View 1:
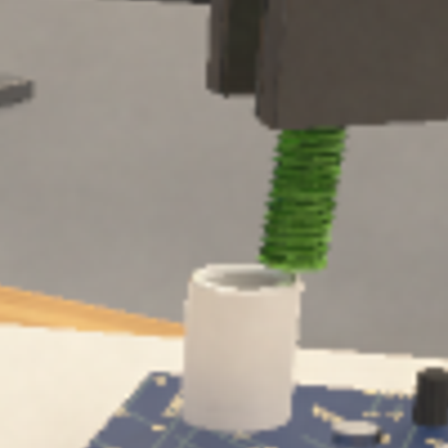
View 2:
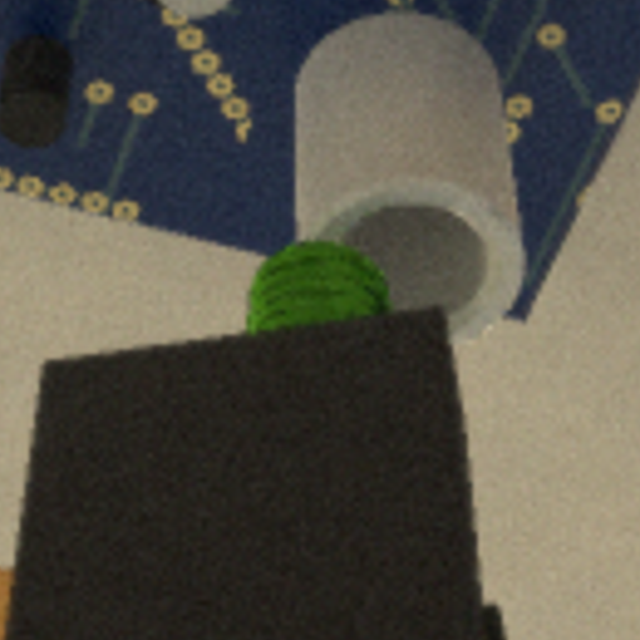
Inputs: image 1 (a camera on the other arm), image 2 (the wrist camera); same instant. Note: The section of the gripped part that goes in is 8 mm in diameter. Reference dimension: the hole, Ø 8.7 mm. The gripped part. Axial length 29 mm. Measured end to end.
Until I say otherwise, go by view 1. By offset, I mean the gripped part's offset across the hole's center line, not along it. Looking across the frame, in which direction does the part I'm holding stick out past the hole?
To the right.

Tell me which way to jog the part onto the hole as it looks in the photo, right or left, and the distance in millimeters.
Left, 5.1 millimeters

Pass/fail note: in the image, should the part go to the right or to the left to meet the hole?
To the left

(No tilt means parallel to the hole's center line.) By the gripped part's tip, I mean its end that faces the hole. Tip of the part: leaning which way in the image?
Left
